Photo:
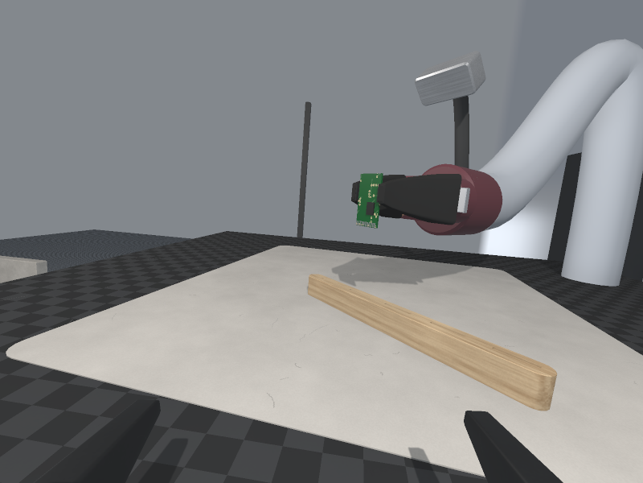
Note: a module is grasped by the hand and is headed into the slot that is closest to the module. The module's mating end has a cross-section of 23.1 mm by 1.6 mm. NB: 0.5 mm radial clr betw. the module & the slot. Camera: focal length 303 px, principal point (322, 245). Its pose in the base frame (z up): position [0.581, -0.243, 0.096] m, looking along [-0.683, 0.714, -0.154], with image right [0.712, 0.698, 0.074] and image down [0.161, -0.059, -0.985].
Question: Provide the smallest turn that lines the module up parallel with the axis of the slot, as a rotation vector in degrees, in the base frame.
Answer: [0, 0, 0]
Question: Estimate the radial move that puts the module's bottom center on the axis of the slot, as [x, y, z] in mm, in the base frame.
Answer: [-0.1, -0.3, 0.0]
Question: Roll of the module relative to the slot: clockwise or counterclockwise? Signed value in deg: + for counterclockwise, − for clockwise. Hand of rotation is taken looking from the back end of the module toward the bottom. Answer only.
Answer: 0
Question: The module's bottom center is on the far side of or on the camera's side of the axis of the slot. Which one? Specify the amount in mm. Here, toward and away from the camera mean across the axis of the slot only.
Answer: Can't tell exactly from this view: probably between 8.0 mm to the camera's side and 5.0 mm to the far side. I'd look again from closer, or from another side.
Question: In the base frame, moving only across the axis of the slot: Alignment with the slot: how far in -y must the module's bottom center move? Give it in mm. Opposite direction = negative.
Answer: 0.3
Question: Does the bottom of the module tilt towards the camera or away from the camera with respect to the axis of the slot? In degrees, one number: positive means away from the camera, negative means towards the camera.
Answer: 0
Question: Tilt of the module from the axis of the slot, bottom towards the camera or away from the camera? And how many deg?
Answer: 0°
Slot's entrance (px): (359, 293)
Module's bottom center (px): (366, 226)
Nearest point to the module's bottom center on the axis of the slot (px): (366, 226)
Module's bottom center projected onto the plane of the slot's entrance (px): (359, 292)
